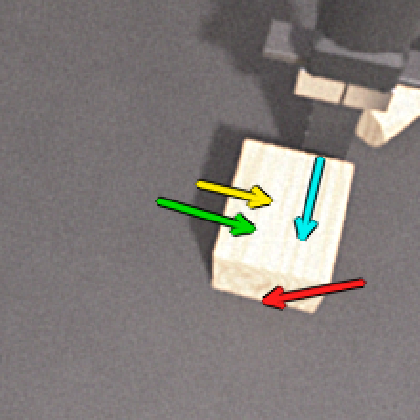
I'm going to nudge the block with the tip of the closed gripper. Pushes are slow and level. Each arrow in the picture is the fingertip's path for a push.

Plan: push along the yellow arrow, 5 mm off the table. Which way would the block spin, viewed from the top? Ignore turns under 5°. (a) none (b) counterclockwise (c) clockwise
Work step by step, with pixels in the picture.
The push goes from (199, 184) to (267, 200).
In the picture, it goes mostly right.
The center of mass is at (280, 228). Projected to the push's height, it's at (276, 242).
The push's line passes above the center of mass.
Pushing right, above the center of mass, turns it clockwise.
Answer: c
